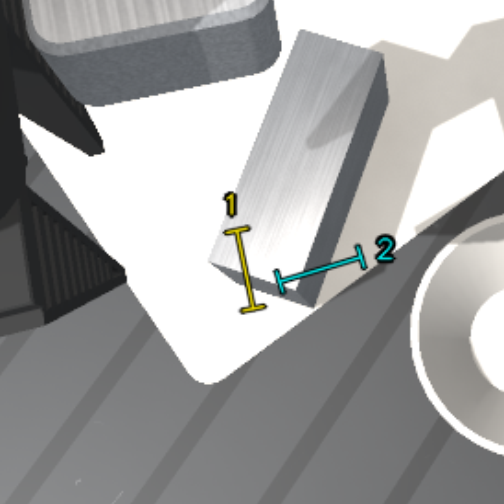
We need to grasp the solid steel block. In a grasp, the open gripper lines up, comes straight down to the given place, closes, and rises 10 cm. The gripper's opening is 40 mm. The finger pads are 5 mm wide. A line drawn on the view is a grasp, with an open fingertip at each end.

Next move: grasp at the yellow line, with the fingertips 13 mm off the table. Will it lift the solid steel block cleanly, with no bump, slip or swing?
No
